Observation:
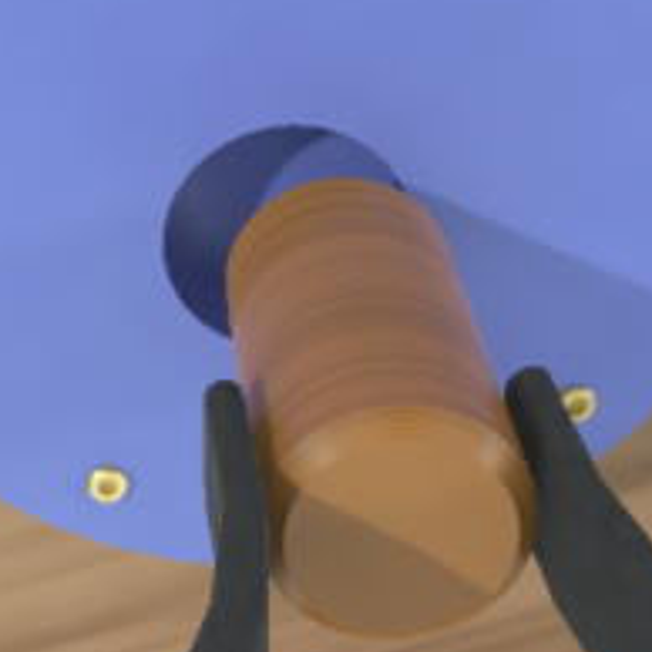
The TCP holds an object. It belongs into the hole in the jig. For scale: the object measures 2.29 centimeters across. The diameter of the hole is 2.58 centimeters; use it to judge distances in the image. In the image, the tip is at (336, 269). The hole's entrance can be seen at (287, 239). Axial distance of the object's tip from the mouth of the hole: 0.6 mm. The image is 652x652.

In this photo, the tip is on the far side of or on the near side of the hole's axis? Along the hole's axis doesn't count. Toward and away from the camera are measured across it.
Far side

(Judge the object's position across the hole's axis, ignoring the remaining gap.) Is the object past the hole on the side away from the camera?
Yes

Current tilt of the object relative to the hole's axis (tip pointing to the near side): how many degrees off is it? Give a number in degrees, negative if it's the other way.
-1

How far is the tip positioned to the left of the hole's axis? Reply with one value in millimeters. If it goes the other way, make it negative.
-3.8

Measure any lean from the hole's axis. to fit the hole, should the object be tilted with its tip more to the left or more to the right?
left

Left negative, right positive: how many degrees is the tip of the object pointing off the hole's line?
2°
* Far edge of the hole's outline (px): (320, 342)
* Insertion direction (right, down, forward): [-0.04, -0.39, 0.92]
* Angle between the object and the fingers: 3°
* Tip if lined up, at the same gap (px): (288, 242)
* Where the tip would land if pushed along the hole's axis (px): (335, 266)
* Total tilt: 3°
